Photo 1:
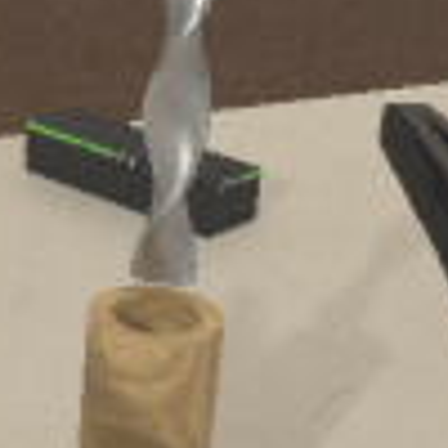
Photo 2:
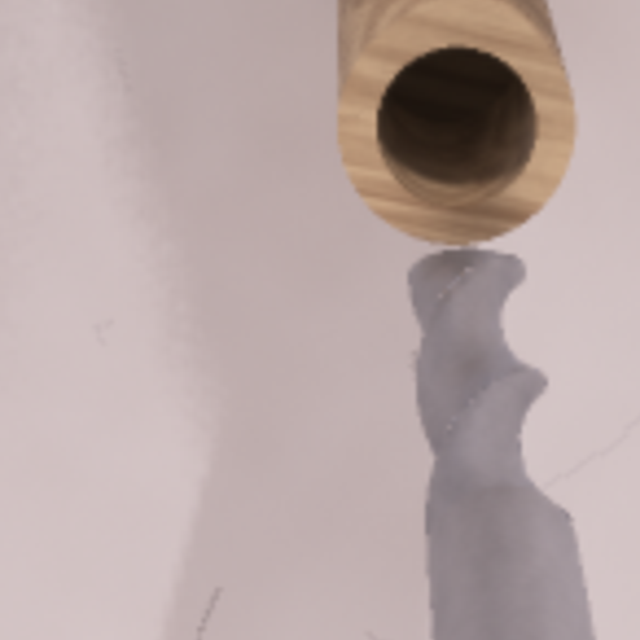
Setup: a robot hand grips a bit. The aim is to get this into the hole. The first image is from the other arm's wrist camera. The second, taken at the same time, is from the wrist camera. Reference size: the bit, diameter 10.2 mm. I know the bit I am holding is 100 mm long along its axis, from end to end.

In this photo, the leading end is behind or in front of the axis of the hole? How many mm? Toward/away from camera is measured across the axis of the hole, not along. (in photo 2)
behind, 12.4 mm

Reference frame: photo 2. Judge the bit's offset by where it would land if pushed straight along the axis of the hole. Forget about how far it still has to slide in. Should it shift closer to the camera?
Yes
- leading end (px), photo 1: (161, 278)
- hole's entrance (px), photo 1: (155, 313)
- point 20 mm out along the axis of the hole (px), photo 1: (167, 185)
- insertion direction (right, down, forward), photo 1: [-0.04, 0.93, 0.35]
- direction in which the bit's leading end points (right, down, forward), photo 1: [-0.04, 0.93, 0.35]
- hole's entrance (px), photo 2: (456, 128)
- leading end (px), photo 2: (467, 274)
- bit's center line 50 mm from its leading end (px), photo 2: (498, 518)
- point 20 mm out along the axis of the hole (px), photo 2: (467, 204)
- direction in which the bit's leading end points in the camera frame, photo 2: [-0.04, -0.54, 0.84]
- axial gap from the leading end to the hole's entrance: 0.2 mm
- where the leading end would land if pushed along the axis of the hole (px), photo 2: (467, 273)
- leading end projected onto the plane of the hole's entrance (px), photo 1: (161, 279)

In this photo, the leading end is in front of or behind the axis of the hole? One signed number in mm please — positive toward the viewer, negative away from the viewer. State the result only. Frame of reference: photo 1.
-12.4

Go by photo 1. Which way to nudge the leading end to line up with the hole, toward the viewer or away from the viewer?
toward
